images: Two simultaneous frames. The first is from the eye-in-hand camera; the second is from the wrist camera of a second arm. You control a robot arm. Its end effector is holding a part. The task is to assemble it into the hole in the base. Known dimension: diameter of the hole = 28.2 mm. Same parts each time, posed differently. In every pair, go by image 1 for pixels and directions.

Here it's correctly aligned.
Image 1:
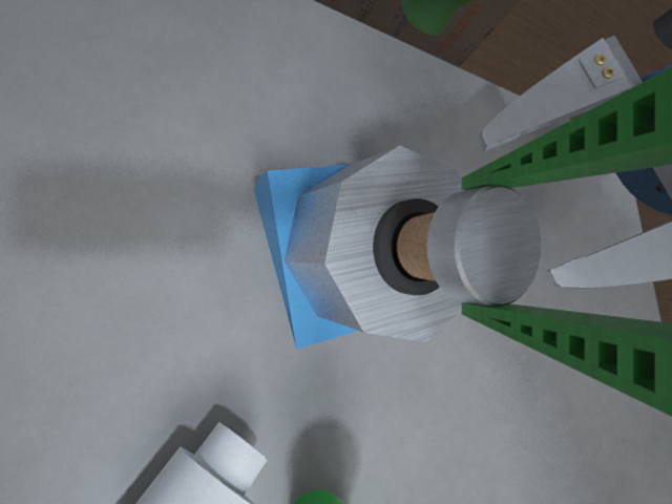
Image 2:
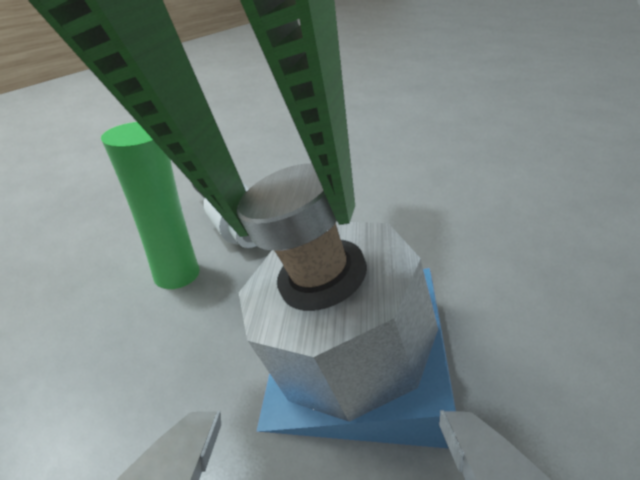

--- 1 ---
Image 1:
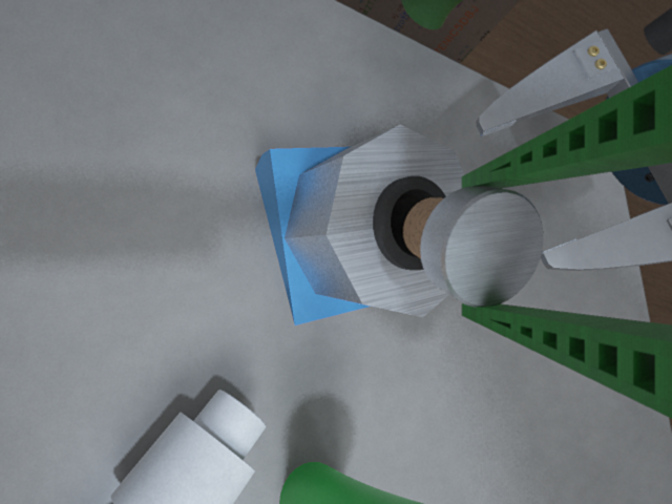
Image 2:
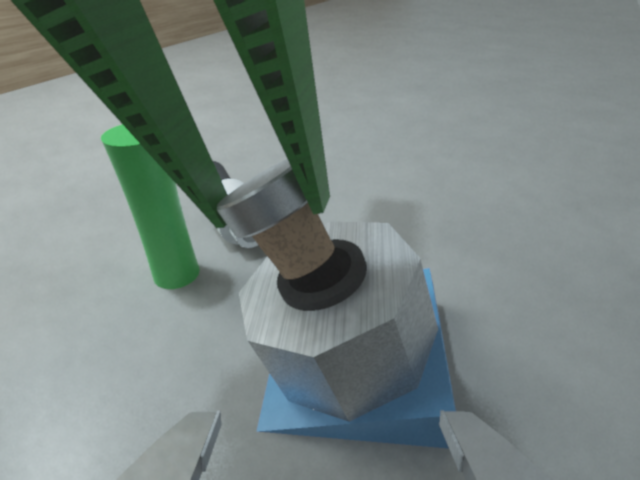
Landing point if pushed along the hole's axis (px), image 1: (420, 229)
